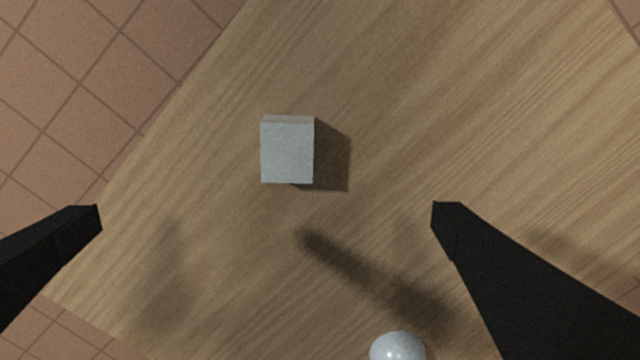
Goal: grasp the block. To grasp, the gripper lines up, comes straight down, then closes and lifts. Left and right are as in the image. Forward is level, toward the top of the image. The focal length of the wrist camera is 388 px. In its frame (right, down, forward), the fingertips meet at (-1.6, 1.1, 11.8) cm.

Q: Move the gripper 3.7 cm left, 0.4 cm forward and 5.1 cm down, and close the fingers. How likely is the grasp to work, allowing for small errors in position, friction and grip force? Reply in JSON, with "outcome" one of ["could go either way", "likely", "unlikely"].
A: {"outcome": "could go either way"}
